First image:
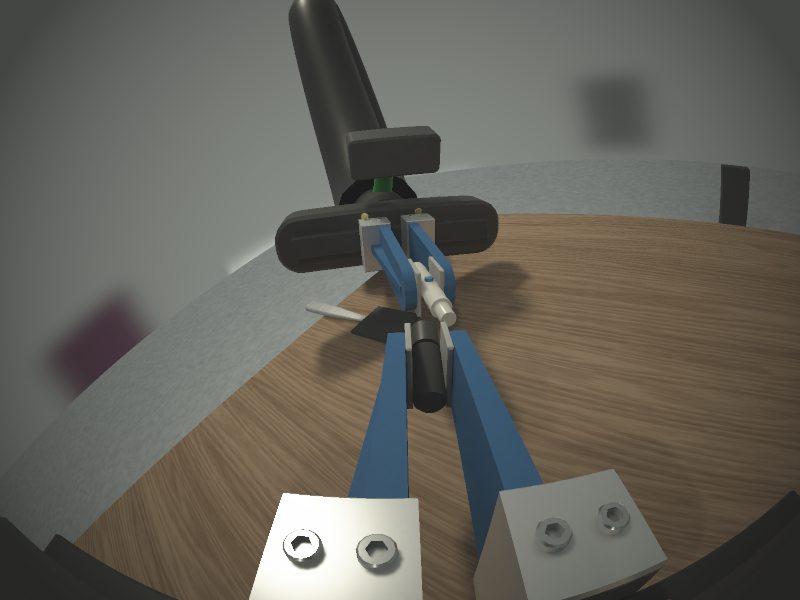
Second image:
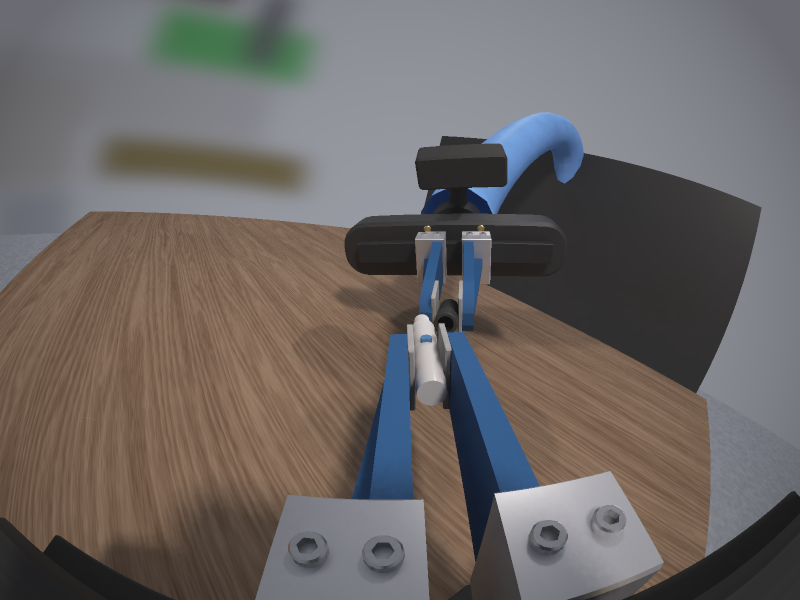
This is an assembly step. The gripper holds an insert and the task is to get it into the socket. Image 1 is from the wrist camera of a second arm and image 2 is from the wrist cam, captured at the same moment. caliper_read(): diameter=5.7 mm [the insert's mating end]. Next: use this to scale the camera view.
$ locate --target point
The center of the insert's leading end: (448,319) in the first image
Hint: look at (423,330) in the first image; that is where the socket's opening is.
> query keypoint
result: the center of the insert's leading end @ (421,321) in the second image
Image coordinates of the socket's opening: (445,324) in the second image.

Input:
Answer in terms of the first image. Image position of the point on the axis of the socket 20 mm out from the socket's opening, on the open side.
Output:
(420,295)
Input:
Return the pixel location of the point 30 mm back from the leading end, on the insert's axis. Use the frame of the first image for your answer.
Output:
(425,284)
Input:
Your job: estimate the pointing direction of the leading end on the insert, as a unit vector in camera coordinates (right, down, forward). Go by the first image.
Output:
[0.19, 0.44, -0.88]
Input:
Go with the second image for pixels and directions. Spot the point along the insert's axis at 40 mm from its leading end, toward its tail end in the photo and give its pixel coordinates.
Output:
(430,378)
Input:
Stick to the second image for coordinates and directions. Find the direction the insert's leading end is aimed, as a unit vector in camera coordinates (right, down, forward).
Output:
[0.00, -0.32, 0.95]
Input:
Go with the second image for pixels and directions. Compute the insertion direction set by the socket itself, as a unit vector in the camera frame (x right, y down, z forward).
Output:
[0.20, -0.17, 0.96]
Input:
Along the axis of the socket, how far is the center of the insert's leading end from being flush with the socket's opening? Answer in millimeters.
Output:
3.0 mm
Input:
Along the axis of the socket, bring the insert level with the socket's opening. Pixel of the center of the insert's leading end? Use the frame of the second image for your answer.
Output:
(422,319)
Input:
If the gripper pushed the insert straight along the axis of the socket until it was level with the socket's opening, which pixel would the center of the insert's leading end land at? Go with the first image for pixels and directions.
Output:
(449,325)
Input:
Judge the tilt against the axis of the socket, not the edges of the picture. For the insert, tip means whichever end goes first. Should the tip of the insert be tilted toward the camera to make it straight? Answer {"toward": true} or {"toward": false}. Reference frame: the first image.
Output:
{"toward": false}
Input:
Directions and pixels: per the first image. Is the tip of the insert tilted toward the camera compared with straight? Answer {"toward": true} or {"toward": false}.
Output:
{"toward": true}
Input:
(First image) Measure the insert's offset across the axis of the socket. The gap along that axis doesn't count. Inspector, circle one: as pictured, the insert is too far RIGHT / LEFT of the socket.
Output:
Right
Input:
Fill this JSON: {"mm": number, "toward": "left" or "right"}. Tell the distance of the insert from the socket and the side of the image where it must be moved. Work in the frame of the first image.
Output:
{"mm": 8.8, "toward": "left"}
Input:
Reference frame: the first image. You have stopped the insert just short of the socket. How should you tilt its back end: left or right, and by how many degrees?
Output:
Right, 12°
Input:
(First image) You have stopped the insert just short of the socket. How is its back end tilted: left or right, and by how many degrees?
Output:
Left, 12°
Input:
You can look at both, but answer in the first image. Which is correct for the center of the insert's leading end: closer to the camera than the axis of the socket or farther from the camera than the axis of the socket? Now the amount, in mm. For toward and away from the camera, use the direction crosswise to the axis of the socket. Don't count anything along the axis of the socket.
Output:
closer, 0.4 mm
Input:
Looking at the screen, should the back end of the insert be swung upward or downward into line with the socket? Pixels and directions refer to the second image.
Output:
upward
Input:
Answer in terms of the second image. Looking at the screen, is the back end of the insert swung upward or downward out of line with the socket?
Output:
downward
